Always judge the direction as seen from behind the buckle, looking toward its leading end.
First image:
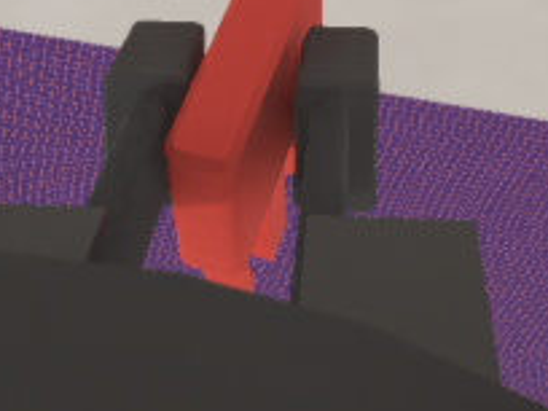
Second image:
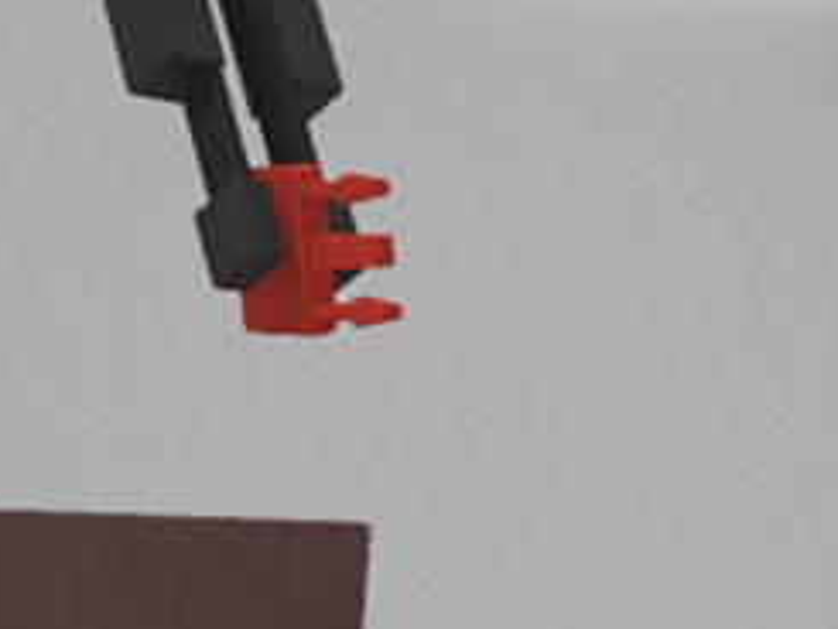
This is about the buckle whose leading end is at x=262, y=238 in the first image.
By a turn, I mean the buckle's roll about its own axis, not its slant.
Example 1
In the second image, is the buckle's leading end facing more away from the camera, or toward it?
toward
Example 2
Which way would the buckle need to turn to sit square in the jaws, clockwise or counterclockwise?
counterclockwise
